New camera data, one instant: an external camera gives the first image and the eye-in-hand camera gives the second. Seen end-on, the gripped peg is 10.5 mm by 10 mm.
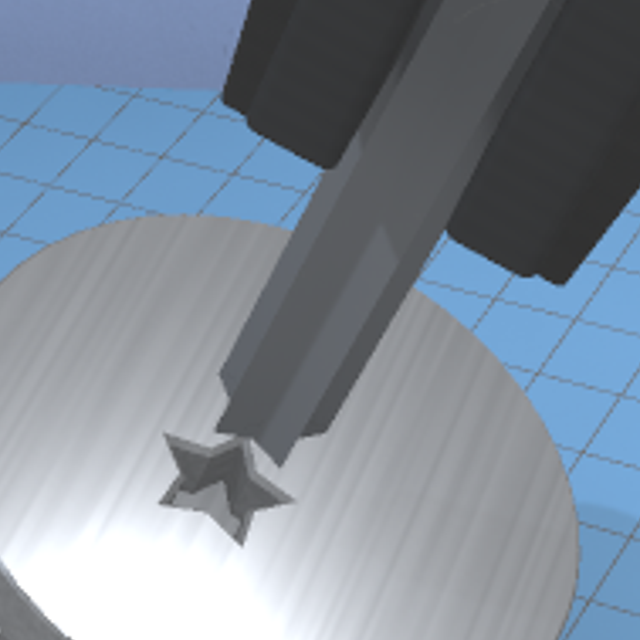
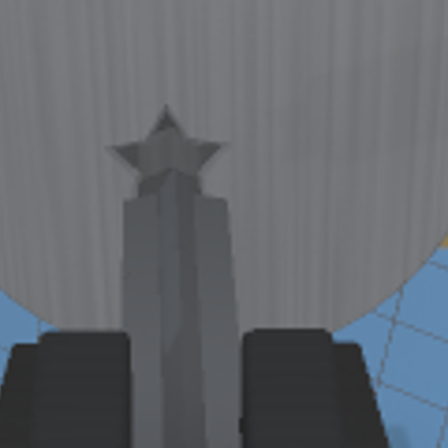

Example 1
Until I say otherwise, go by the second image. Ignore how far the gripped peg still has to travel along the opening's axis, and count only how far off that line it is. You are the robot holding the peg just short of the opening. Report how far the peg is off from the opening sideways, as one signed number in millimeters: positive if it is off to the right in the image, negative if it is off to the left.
+0.7 mm
